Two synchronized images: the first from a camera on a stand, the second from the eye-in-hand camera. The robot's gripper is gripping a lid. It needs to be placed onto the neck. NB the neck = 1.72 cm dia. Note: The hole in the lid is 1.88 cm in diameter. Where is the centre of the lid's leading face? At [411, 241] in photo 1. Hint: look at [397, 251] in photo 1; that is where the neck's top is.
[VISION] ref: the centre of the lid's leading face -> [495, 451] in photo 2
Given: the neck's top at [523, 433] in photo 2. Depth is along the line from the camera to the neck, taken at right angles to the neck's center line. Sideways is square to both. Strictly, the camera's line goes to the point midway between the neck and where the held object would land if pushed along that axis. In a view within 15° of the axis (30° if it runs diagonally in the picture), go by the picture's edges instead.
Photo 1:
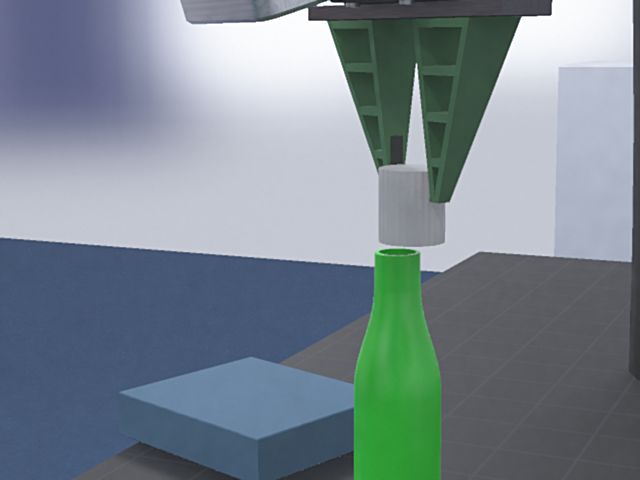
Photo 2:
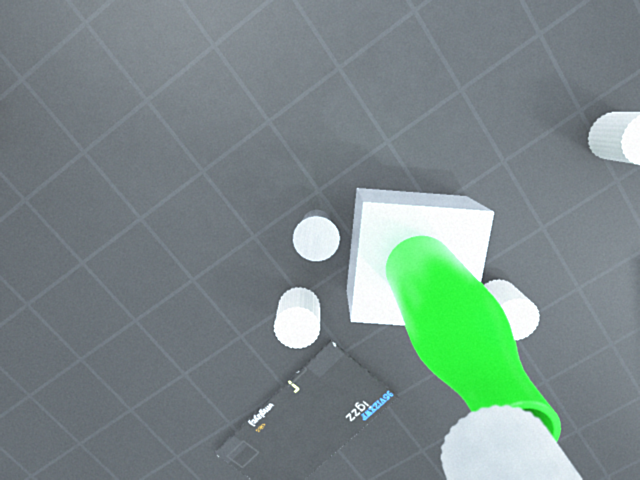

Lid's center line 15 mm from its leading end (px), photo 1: [412, 200]
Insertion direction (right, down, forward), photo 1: [0.01, 0.99, 0.17]
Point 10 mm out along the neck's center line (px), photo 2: [545, 466]
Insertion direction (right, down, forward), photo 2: [0.00, -0.28, 0.96]
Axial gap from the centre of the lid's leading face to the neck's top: 5.2 mm
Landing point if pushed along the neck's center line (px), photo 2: [486, 435]
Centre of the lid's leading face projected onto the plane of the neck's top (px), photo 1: [411, 255]
